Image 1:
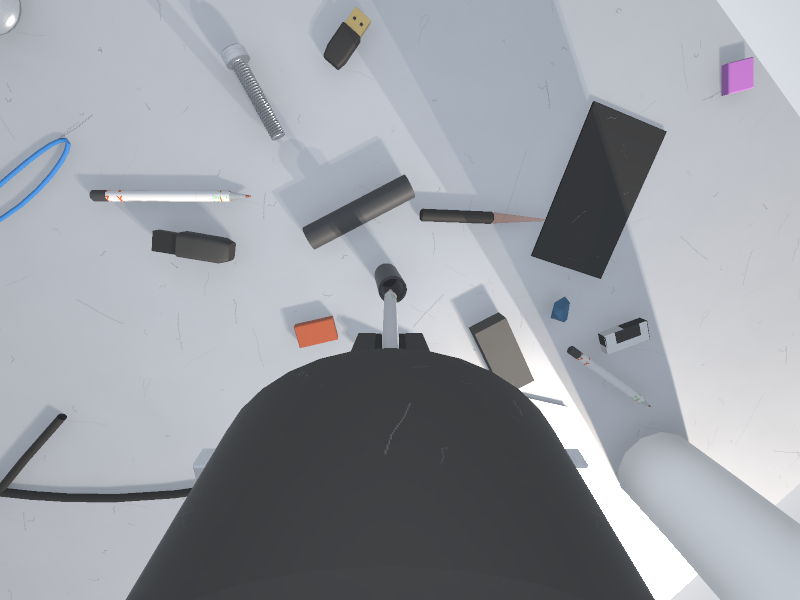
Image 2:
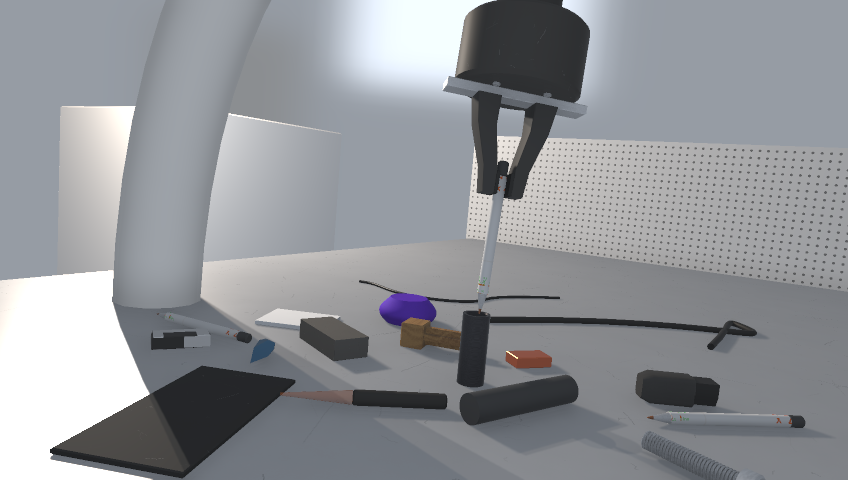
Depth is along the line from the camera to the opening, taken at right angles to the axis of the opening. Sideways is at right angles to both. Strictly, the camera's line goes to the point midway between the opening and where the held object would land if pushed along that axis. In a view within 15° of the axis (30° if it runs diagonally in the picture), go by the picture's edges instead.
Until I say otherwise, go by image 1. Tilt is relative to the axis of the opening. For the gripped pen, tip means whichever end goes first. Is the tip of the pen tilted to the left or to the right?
The tip is tilted to the right.
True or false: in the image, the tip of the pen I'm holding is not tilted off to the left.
True
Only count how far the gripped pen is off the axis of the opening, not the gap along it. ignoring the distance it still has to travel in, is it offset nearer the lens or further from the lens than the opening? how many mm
nearer the lens, 1.1 mm
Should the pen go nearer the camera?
No
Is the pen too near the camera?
Yes
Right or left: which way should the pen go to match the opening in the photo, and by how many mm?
Right, 1.1 mm
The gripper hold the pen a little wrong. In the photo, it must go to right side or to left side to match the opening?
Right side
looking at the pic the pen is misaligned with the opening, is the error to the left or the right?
to the left
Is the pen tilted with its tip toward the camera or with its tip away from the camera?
It's tilted 4° with its tip toward the camera.
